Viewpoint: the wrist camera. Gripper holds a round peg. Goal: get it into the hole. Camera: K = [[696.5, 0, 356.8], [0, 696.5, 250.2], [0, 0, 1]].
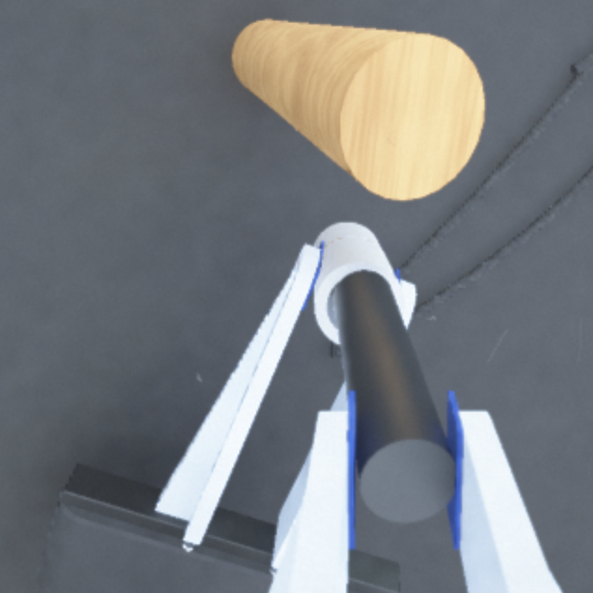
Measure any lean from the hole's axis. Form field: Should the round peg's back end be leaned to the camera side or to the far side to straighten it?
The back end should be leaned 7° to the camera side.
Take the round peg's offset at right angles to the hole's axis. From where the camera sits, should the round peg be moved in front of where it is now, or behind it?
behind
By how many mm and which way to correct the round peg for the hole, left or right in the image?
1.5 mm left
